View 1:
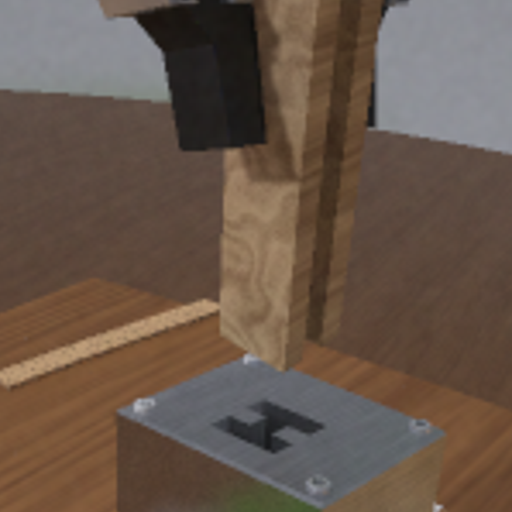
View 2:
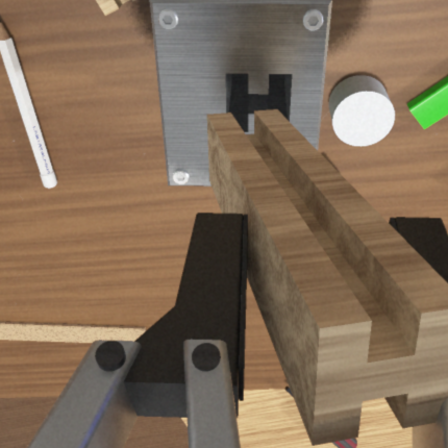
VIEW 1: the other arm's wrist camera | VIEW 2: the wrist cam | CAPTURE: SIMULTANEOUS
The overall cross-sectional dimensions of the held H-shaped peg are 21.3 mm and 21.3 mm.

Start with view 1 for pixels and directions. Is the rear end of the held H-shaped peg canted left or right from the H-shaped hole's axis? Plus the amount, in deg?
0°

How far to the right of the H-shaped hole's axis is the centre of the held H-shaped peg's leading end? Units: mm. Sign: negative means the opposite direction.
0.9

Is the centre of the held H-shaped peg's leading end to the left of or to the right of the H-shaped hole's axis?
Right

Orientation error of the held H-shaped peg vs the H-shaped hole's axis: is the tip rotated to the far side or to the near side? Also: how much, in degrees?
17° to the far side

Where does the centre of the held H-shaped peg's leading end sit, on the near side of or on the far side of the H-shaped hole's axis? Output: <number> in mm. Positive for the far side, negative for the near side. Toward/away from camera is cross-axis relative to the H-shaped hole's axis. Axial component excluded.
5.1
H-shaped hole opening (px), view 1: (268,425)
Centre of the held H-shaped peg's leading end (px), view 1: (279,334)
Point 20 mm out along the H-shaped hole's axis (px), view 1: (274,355)
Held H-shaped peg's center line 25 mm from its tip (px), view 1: (285,253)
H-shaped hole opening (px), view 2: (258,104)
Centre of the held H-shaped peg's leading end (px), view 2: (242,145)
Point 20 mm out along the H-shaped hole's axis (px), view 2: (258,133)
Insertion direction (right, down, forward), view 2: [0.03, -0.58, 0.81]
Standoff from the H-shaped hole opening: 23.7 mm
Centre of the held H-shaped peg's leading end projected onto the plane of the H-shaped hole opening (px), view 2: (244,110)
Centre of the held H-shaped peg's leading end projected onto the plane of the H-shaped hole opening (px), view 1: (272,416)
